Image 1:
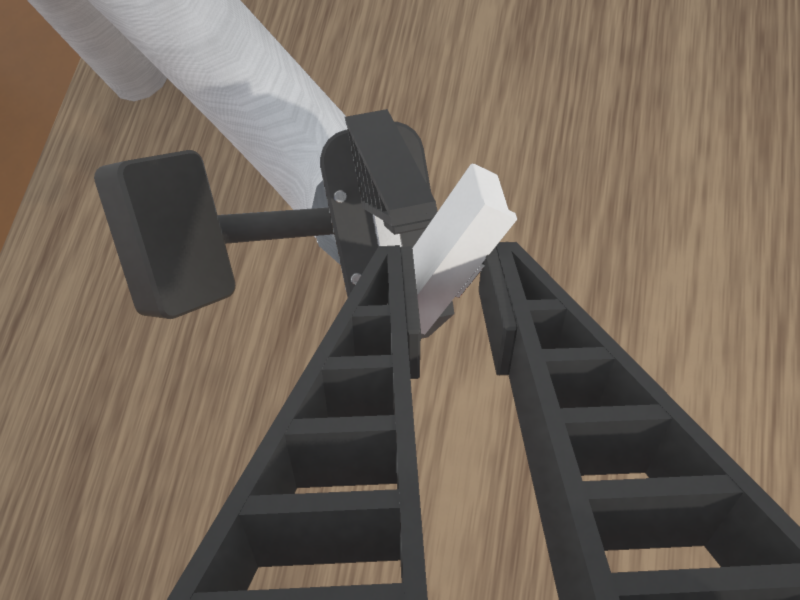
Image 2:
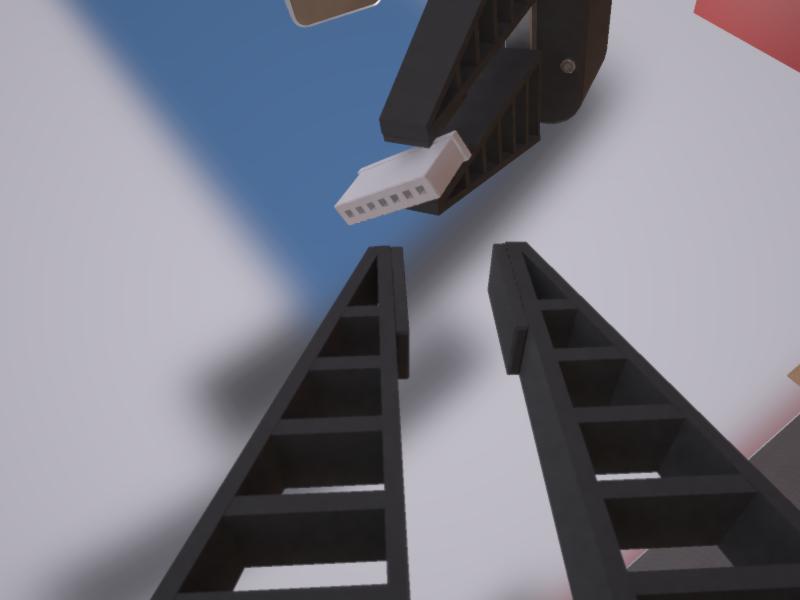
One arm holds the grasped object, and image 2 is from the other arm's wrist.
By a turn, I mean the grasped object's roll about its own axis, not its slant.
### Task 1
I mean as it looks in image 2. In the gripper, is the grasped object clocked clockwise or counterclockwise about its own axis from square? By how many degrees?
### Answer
Counterclockwise, 29.1°
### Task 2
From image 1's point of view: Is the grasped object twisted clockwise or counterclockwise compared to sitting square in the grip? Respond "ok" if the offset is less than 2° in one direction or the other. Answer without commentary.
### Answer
Clockwise
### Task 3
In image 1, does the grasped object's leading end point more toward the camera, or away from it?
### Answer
Away
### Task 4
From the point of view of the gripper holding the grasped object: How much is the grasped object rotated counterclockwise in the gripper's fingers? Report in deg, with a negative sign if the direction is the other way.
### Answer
-29.1
